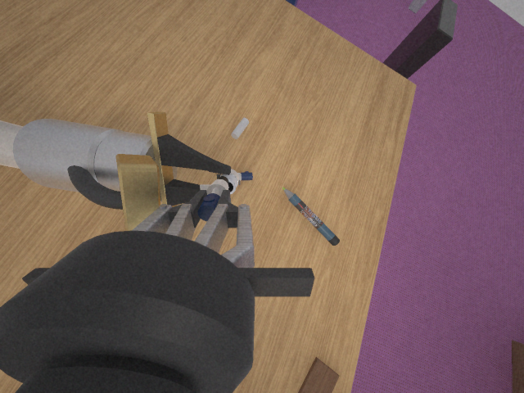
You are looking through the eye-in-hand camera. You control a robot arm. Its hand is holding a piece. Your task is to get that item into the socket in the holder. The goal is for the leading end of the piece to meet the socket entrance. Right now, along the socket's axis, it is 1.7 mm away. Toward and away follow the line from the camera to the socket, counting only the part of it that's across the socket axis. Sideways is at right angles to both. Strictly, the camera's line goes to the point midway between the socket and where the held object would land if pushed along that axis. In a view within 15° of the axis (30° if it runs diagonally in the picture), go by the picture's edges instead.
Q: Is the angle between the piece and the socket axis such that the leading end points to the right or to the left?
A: right

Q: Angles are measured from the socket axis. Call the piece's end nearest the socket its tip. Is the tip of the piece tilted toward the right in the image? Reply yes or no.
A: yes

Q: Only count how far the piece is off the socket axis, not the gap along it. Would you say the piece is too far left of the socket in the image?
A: Yes

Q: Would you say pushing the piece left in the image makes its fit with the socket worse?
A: Yes

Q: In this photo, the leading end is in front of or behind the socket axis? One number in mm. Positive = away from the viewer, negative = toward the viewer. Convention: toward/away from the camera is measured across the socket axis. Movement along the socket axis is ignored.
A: -6
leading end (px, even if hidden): (223, 181)
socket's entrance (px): (227, 187)
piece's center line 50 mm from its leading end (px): (211, 206)
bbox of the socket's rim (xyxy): [221, 181, 233, 192]
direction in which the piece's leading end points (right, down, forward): [0.00, -0.50, 0.87]
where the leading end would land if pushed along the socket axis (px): (223, 180)
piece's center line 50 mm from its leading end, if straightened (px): (214, 206)
